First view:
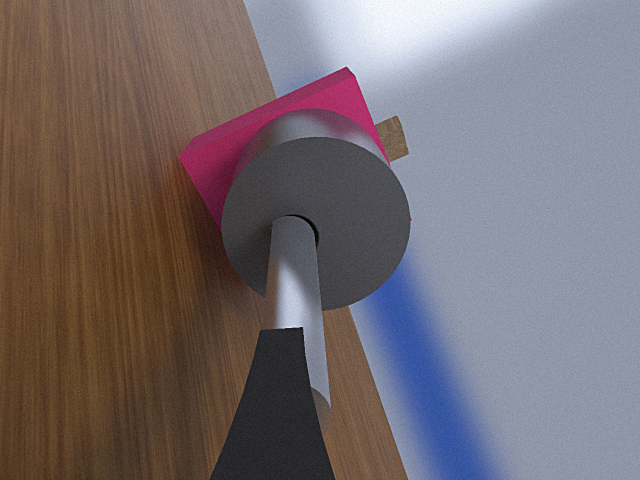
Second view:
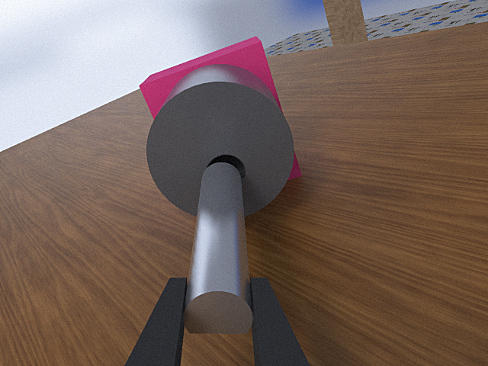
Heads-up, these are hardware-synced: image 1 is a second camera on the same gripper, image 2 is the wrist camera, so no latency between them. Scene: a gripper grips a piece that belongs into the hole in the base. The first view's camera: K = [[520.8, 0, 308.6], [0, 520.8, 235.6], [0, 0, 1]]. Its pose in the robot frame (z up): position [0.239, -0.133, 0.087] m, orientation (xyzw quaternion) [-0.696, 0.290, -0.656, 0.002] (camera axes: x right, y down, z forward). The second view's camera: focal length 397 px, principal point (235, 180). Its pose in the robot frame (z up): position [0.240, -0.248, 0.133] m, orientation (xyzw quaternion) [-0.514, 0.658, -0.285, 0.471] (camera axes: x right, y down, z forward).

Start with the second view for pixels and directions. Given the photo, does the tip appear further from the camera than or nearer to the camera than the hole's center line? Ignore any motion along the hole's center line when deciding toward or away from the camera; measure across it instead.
further
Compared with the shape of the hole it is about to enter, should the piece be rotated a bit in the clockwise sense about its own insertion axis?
No
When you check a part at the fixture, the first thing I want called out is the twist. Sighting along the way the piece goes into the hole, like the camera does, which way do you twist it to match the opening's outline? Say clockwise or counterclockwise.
counterclockwise
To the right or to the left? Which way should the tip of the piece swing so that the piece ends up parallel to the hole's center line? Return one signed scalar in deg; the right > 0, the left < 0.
0
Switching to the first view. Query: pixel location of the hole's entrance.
(293, 238)
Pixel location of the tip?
(289, 239)
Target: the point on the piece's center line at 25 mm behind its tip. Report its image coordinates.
(288, 265)
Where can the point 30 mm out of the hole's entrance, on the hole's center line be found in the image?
(293, 269)
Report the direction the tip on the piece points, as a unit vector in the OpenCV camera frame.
[-0.03, -0.40, 0.92]
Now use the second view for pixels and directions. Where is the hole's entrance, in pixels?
(226, 173)
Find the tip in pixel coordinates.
(221, 180)
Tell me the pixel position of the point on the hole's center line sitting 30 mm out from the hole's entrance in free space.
(226, 196)
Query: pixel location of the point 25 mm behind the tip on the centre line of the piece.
(221, 200)
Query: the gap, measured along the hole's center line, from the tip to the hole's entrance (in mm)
6.7
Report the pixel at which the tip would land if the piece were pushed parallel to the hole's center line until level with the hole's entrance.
(221, 175)
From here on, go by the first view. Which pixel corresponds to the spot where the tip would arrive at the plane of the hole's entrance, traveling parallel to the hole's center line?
(289, 233)
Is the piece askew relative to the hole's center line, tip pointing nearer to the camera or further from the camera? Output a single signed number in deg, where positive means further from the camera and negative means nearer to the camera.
0
